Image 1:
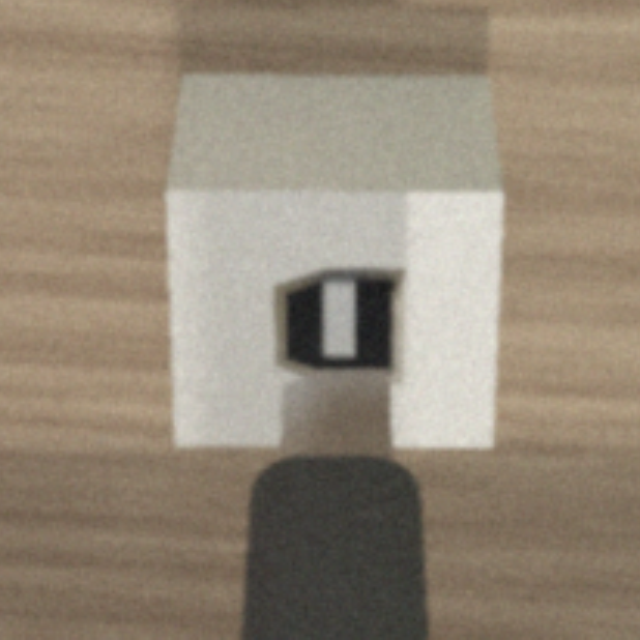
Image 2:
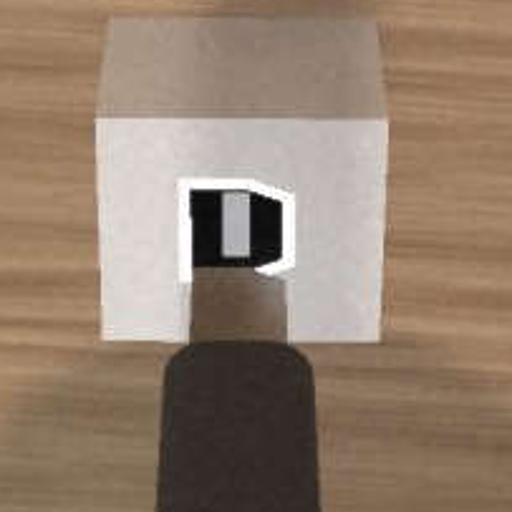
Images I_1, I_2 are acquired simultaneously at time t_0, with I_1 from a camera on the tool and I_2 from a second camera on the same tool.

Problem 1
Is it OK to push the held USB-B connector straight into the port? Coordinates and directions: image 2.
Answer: Yes. It's lined up and straight, so guide it straight in.
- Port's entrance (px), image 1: (339, 326)
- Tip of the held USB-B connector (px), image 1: (336, 415)
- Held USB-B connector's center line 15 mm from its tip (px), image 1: (335, 569)
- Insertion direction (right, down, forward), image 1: [0.01, -0.41, 0.91]
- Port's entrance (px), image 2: (236, 230)
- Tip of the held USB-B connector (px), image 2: (239, 306)
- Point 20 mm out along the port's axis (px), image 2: (235, 391)
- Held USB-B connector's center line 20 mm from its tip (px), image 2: (238, 490)
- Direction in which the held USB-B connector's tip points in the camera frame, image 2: [0.01, -0.41, 0.91]
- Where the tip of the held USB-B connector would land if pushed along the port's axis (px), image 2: (239, 230)
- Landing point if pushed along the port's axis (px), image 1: (336, 326)

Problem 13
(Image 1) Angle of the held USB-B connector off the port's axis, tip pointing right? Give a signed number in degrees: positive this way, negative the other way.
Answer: 0.0
